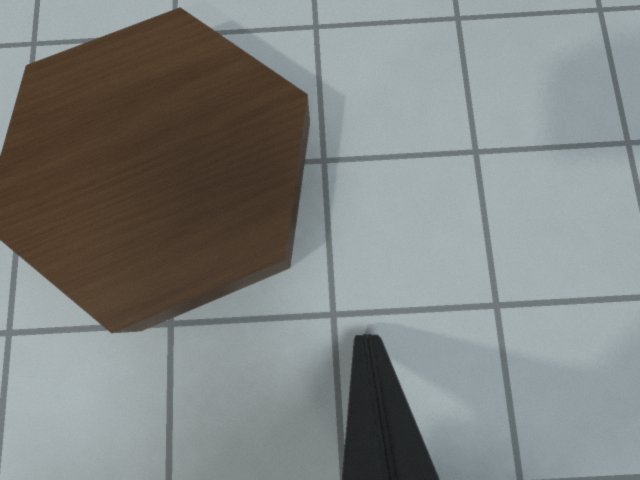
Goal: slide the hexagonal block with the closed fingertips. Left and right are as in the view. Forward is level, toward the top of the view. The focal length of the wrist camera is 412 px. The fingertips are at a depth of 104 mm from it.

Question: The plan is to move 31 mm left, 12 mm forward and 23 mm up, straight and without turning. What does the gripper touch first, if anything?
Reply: Nothing

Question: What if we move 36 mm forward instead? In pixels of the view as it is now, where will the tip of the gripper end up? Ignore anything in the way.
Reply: (364, 204)
